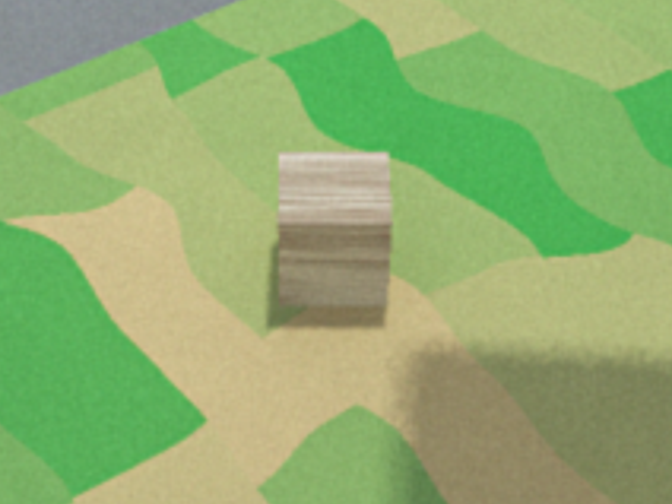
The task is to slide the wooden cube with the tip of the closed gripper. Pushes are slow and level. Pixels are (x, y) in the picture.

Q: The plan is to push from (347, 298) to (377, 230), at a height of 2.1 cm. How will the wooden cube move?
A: It slides, and turns counterclockwise by about 25° (seen from above).
